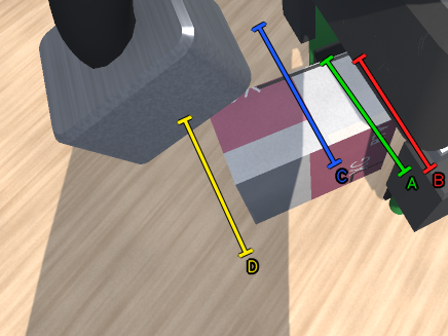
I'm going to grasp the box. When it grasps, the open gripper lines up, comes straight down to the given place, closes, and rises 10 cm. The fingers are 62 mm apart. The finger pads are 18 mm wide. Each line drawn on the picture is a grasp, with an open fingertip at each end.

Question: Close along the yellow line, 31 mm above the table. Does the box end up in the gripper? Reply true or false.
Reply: false
